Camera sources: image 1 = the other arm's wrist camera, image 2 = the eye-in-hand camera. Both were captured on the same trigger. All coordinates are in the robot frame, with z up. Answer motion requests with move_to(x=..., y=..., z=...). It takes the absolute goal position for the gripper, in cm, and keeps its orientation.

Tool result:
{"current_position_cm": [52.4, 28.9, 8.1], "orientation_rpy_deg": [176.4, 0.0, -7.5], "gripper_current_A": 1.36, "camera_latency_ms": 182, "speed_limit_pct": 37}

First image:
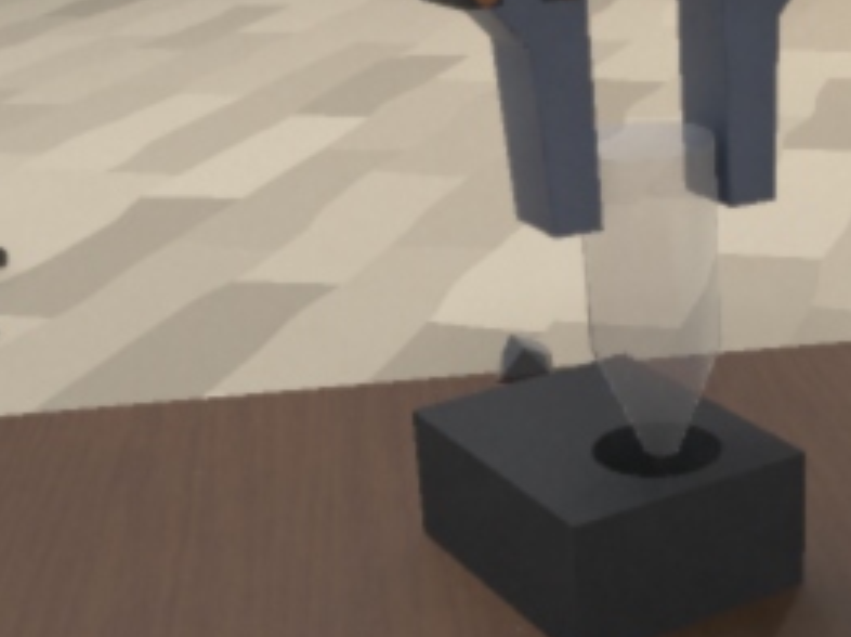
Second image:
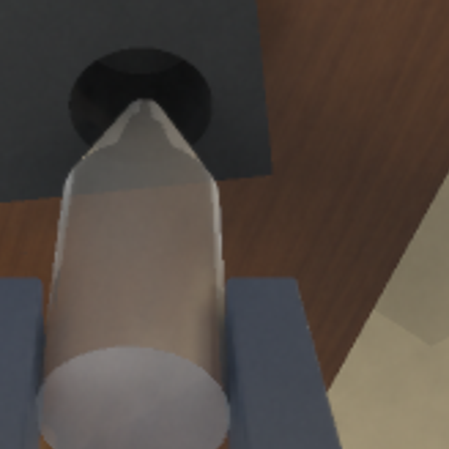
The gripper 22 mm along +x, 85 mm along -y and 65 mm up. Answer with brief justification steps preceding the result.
Now at [52.4, 28.9, 8.1]
Move by [2.2, -8.5, 6.5]
x: 52.4 + 2.2 = 54.6
y: 28.9 - 8.5 = 20.4
z: 8.1 + 6.5 = 14.6
=> move_to(x=54.6, y=20.4, z=14.6)
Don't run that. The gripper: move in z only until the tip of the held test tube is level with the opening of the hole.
move_to(x=52.4, y=28.9, z=8.1)
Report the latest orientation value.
[176.4, 0.0, -7.5]
